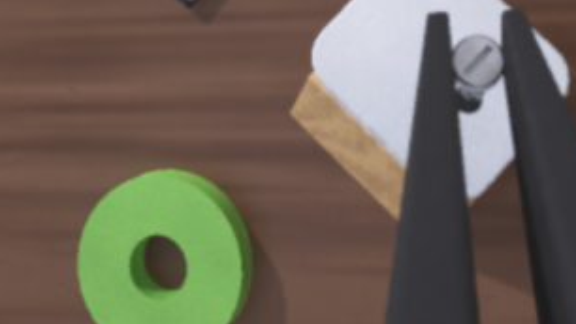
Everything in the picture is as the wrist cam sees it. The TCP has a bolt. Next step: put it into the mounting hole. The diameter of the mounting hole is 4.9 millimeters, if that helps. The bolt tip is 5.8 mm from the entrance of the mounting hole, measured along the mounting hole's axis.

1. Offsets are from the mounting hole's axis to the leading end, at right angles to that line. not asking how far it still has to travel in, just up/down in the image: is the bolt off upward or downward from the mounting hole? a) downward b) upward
b

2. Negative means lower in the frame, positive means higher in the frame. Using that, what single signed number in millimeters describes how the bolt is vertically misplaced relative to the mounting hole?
+1 mm

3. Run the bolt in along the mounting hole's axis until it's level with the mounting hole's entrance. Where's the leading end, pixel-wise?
(471, 92)

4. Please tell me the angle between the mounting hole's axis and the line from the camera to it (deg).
7°

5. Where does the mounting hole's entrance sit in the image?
(468, 98)

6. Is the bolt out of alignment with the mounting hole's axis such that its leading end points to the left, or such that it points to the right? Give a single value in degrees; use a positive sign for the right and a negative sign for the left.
0

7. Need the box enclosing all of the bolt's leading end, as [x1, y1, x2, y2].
[460, 76, 485, 101]

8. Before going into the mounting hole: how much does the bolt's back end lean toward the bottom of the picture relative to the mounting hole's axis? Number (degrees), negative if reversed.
-4

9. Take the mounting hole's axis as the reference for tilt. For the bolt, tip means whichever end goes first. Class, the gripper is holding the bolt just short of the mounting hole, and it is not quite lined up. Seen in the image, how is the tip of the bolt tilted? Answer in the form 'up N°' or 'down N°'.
down 4°

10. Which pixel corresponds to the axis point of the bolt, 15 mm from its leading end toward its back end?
(476, 68)

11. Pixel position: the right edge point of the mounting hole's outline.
(483, 98)

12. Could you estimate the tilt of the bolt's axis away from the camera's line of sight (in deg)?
11°

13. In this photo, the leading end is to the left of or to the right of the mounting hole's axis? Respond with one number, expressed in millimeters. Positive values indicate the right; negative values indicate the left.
+1
